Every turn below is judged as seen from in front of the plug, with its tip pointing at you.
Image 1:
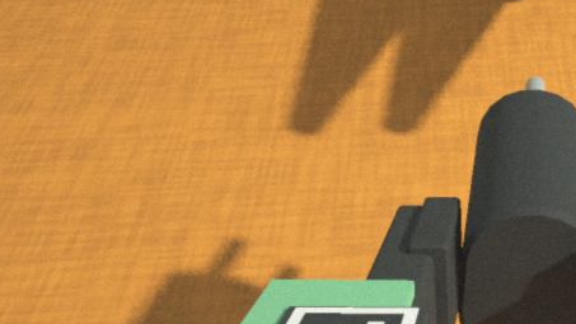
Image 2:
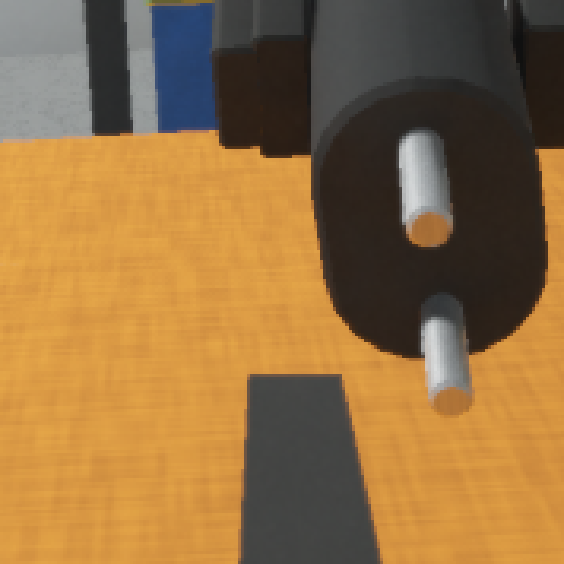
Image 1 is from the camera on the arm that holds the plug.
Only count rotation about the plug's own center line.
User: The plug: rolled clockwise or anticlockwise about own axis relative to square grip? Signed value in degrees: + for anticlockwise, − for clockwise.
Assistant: 6
